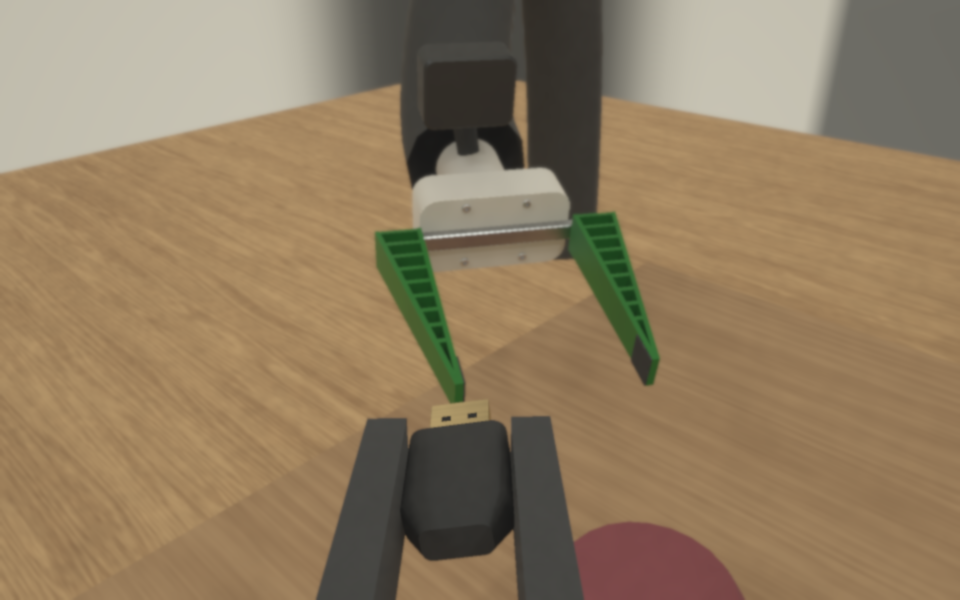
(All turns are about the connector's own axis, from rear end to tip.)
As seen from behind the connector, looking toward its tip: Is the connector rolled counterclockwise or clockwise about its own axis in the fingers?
counterclockwise

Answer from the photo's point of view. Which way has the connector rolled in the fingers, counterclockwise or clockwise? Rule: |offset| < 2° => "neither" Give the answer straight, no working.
counterclockwise
